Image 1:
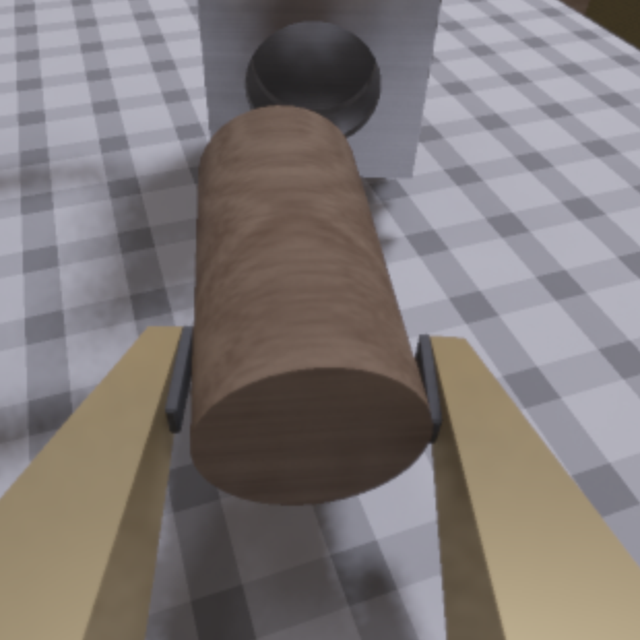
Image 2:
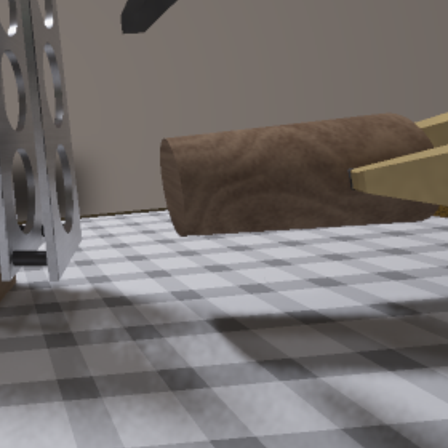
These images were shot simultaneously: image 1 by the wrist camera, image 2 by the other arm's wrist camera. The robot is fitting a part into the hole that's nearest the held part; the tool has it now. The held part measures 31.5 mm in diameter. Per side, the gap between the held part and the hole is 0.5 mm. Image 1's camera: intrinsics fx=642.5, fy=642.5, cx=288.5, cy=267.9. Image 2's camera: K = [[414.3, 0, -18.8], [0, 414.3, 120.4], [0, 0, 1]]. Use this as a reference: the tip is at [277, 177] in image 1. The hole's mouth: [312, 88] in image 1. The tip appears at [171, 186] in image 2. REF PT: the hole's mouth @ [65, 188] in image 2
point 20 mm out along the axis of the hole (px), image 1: [311, 133]
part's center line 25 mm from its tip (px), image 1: [288, 259]
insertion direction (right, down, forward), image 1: [0.04, -0.69, 0.72]
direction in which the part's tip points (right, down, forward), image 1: [-0.09, -0.67, 0.74]
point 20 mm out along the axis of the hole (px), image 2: [121, 184]
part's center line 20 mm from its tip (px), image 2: [239, 180]
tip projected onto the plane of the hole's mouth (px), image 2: [62, 192]
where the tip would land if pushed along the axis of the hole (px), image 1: [285, 90]

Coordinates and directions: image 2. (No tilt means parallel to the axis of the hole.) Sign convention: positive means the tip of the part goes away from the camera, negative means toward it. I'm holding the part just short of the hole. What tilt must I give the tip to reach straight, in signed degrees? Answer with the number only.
7

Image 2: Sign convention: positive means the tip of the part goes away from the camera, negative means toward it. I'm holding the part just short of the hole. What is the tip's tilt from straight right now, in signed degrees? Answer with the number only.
-7

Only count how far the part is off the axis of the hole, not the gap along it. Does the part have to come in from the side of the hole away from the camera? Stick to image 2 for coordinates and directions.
No

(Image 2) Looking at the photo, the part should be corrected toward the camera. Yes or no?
No

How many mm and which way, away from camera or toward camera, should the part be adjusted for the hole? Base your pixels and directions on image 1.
1.0 mm toward the camera.

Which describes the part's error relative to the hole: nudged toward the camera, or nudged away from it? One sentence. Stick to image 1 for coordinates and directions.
It's nudged away from the camera.
